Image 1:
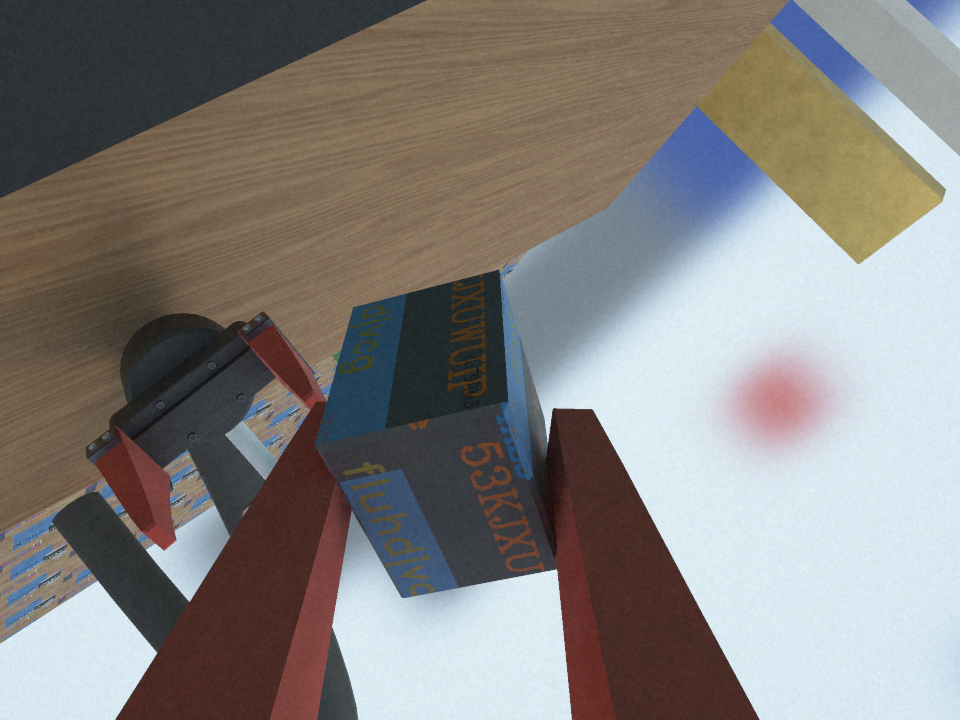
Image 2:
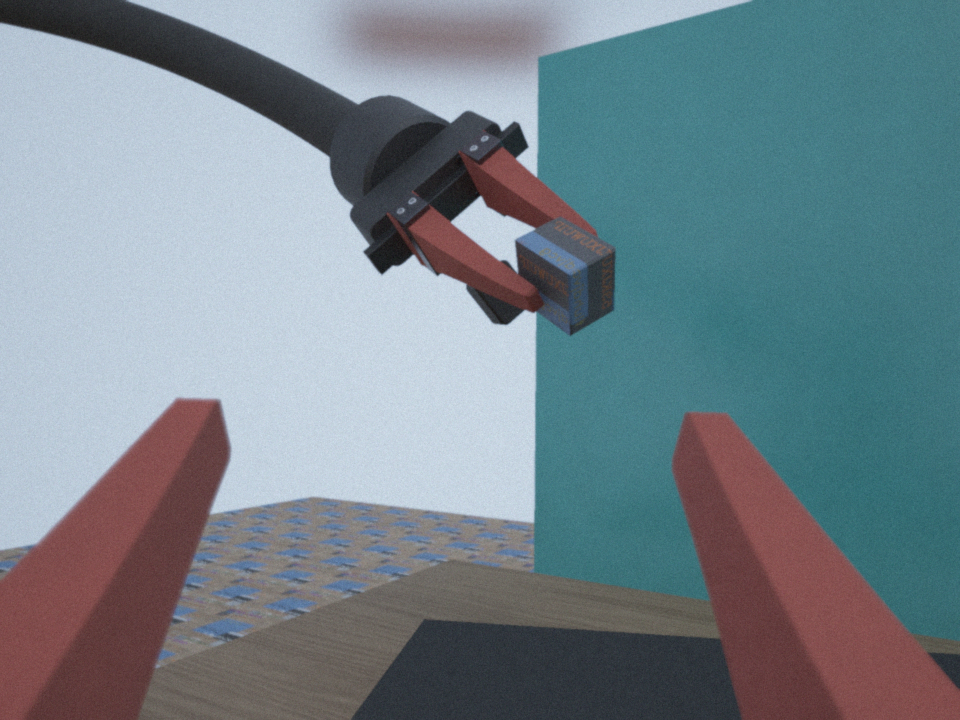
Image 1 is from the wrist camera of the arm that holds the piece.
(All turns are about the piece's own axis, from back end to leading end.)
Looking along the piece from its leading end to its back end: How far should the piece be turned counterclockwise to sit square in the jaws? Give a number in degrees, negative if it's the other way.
18
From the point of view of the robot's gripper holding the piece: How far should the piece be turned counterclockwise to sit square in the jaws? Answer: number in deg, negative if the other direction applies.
-18
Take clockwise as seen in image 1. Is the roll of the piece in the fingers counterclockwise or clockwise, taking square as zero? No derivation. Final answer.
counterclockwise
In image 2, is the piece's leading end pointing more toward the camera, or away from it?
toward
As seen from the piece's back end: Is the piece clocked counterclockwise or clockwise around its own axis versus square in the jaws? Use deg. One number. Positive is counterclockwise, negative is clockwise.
18
